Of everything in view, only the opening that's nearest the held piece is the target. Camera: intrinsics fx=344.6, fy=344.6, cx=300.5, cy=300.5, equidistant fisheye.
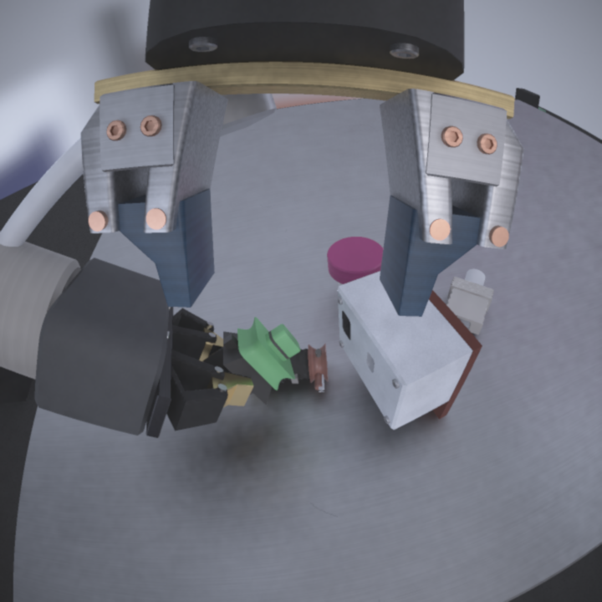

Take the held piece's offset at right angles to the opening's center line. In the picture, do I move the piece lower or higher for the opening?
Move it lower in the picture.

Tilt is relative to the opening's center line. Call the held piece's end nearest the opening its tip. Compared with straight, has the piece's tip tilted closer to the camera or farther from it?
Closer to the camera.

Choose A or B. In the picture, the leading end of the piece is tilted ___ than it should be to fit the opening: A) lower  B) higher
B

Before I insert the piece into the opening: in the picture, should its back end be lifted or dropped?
Lifted
